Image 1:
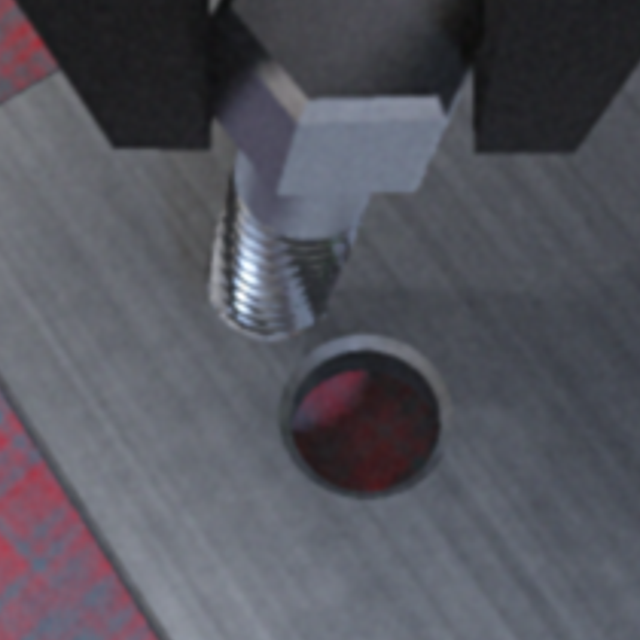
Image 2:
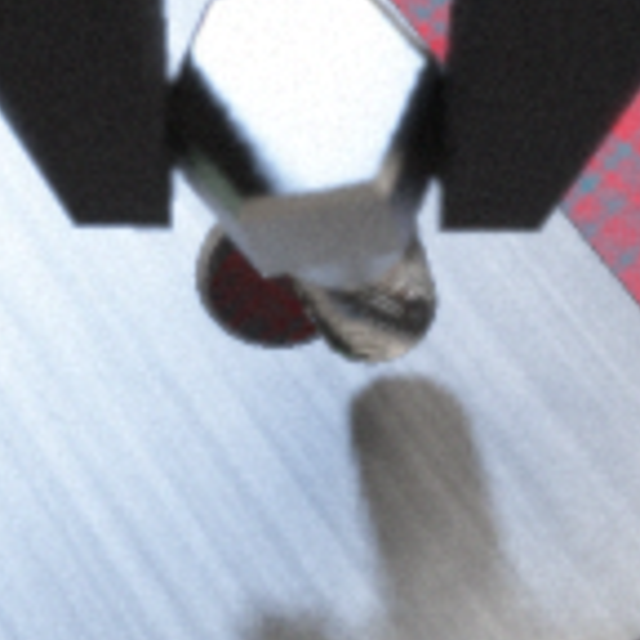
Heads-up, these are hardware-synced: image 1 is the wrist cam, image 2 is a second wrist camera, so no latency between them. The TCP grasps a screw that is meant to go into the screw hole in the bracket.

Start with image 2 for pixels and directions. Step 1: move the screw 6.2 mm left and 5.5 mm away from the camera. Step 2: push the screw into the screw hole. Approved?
No. Tilt the screw's back end 9° right and 4° away from the camera, pivoting on its tip. Then make that move, and guide it straight in.
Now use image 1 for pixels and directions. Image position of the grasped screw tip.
x=268, y=285
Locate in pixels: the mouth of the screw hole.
x=365, y=415
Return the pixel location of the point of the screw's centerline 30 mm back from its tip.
x=355, y=11
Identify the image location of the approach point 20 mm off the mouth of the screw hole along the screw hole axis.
x=371, y=292
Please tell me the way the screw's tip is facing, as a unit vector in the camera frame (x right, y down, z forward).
[-0.09, 0.48, 0.87]
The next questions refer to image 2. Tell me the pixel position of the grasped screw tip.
x=374, y=305
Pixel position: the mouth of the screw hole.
x=277, y=272
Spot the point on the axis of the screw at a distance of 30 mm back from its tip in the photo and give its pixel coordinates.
x=294, y=93
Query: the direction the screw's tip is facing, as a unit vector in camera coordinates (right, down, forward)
[0.24, 0.35, 0.91]
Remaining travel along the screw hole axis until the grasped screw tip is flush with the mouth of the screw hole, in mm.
7.5 mm
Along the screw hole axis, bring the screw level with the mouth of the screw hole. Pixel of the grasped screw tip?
x=370, y=353
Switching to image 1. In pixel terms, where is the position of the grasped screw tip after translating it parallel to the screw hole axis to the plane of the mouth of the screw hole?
x=271, y=331
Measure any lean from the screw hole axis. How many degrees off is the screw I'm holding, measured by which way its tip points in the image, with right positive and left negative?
-9°
